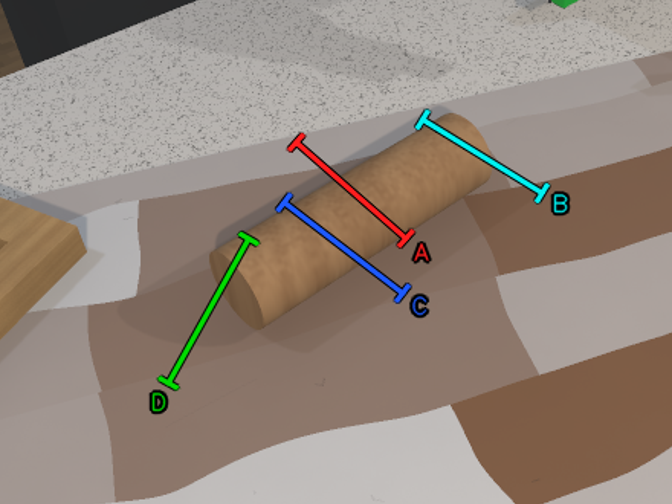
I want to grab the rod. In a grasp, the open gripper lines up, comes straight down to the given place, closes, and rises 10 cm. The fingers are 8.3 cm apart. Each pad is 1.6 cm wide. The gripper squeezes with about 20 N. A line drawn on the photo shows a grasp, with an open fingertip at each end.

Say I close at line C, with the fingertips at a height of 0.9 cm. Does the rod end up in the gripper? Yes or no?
Yes
